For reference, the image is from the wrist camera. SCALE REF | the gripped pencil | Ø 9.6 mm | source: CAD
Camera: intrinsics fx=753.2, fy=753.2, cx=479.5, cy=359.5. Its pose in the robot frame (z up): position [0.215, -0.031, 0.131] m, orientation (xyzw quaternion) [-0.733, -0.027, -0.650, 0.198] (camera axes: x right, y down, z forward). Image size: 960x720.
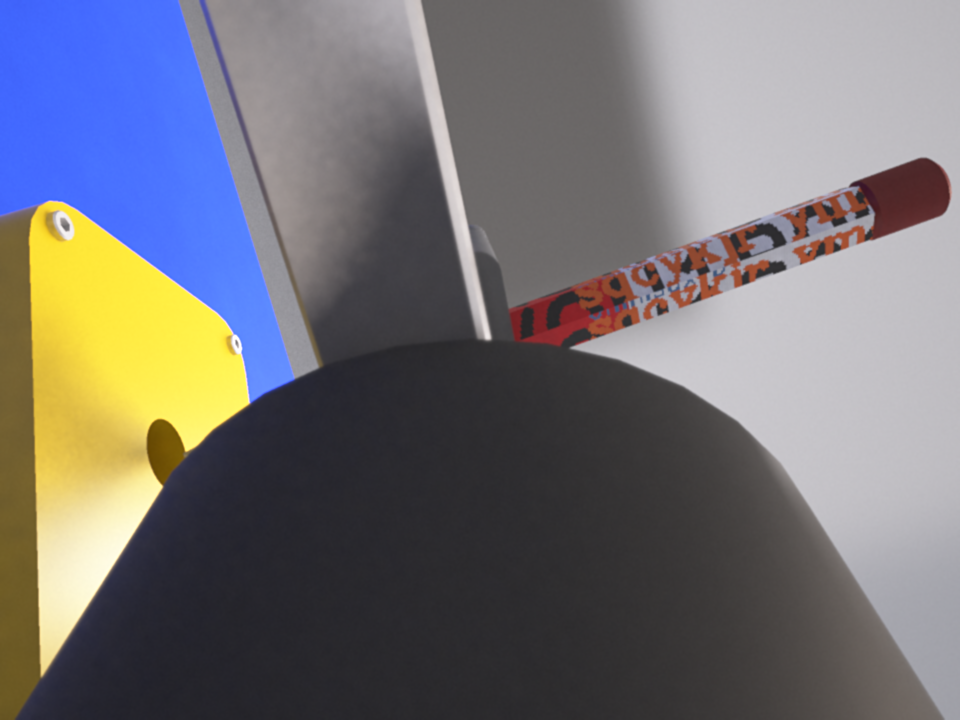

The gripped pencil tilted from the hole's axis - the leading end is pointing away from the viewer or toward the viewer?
Toward
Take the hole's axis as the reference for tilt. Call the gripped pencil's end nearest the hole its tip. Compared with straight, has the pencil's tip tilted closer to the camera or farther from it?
Closer to the camera.
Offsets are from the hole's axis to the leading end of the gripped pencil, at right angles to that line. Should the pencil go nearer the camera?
Yes
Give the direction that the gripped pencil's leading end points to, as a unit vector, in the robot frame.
[-0.01, -0.10, -1.00]
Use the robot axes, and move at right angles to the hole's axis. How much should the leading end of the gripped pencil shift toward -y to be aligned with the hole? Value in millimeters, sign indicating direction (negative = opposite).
-0.6
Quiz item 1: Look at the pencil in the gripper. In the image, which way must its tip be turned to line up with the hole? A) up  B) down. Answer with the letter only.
A
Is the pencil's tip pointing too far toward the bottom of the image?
Yes
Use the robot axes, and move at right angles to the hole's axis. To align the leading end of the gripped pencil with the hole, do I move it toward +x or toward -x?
-x
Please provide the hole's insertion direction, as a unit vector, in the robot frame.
[0.00, 0.00, -1.00]
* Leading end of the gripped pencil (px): (185, 455)
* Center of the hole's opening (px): (167, 454)
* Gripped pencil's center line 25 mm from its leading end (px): (330, 402)
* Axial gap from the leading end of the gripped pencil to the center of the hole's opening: 2.4 mm
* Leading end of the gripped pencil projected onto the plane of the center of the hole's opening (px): (171, 459)
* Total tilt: 6 degrees
